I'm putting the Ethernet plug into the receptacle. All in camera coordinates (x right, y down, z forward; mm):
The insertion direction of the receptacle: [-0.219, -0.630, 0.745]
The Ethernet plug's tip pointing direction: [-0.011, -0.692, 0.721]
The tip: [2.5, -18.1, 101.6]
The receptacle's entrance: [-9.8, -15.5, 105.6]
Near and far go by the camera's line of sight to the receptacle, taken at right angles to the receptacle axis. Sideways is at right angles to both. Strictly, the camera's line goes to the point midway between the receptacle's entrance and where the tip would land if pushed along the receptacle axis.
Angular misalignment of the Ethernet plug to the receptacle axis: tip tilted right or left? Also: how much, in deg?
13° right
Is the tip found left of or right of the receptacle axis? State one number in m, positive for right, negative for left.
+0.0125
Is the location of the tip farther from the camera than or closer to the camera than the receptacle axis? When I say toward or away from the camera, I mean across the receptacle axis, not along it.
Closer
